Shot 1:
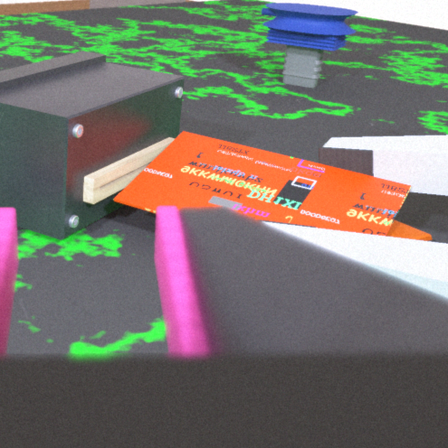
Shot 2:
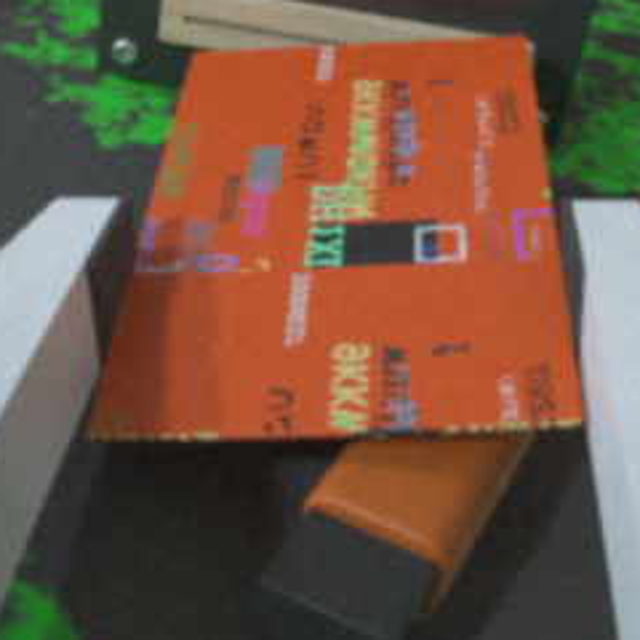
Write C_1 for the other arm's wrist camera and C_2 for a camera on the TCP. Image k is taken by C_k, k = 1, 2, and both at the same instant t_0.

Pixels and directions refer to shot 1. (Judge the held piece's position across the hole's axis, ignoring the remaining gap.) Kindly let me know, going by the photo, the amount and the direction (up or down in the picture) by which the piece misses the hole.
Up, 3.0 mm
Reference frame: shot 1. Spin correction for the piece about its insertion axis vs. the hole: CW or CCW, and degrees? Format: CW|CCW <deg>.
CW 13
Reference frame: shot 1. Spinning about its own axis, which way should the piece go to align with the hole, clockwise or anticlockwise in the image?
It should go clockwise.
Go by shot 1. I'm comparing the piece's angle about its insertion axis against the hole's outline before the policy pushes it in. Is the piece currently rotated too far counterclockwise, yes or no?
Yes.
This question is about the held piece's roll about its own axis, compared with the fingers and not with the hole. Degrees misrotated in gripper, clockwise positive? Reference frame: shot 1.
-2°
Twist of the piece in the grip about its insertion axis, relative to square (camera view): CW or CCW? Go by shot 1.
CCW
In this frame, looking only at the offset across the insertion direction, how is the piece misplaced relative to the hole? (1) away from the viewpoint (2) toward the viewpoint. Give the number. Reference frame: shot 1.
1
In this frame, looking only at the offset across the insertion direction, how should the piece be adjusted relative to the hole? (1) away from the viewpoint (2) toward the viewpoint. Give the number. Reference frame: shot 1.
2
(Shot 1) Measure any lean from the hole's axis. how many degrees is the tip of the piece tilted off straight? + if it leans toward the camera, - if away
+2°
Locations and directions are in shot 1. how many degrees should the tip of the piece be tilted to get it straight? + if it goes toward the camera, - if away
-2°
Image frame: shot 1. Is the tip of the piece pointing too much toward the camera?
Yes
